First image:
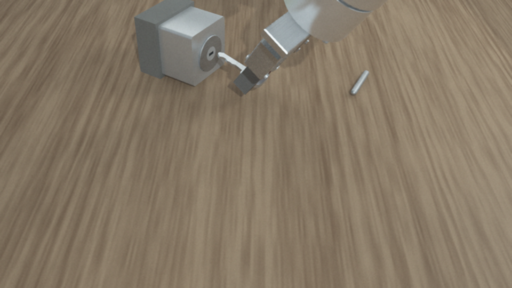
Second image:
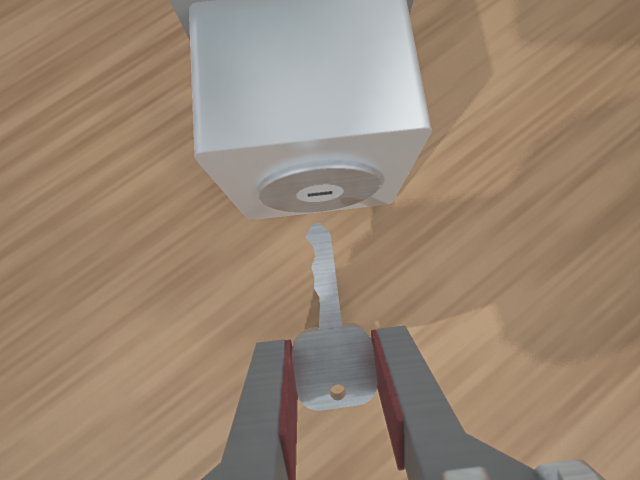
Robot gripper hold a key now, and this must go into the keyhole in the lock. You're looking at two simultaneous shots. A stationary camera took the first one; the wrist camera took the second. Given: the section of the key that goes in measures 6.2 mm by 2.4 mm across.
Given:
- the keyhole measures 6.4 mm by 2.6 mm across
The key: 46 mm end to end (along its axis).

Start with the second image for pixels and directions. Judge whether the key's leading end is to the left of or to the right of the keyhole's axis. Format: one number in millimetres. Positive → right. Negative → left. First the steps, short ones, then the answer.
Tip at [316, 223], keyhole at [319, 193]
Gap along the axis ≈ 8.6 mm
Pushed straight in, it lands at [312, 189]
Its miss has a component of 7.1 px left
Scale that way ≈ 3.95 px/mm
Offset = 7.1 / 3.95 = 1.8 mm
=> -1.8
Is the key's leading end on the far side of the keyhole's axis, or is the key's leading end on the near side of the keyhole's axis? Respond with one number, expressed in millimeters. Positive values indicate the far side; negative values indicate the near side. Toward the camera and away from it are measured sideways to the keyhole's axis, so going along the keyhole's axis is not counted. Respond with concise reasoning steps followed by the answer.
The second image: tip at [316, 223], keyhole at [319, 193]
The first image: tip at [218, 53], keyhole at [211, 53]
Let g be the gap along the axis, d the offset away from the second image's camera, and s the offset to the right in the second image
s ≈ -1.8 mm
In the second image it looks 7.0 mm out along the axis: 0.94 g + 0.34 d = 7.0
In the first image it looks -1.7 mm across the axis (down is positive): 0.81 d - 0.58 s = -1.7
Solving: g = 8.7 mm, d = -3.4 mm
=> -3.4
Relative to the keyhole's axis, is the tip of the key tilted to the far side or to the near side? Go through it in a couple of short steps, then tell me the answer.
If it were straight, the key would be seen about 75° from end-on
It's seen about 90° from end-on
Its back end leans 90 - 75 = 15° to the far side, so its tip points to the near side
=> near side
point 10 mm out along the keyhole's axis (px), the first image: [221, 57]
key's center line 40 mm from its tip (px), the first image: [257, 78]
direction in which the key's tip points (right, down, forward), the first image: [-0.82, -0.54, 0.20]
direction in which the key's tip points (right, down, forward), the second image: [-0.13, -0.99, -0.07]
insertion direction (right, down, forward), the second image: [-0.11, -0.97, 0.20]
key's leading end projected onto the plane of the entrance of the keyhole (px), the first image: [209, 50]
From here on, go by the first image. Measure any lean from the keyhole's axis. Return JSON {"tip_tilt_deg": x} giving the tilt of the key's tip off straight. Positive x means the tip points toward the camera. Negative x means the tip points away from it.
{"tip_tilt_deg": 10}
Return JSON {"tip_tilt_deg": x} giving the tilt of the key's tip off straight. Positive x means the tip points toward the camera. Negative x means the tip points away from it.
{"tip_tilt_deg": 10}
